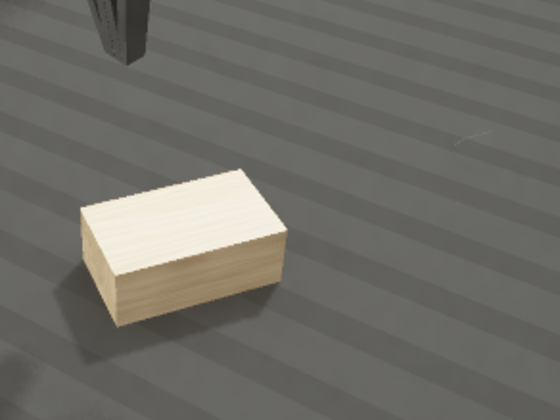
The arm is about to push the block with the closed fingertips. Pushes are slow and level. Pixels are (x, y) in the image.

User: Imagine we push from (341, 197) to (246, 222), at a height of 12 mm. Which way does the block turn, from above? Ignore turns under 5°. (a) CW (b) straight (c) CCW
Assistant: b
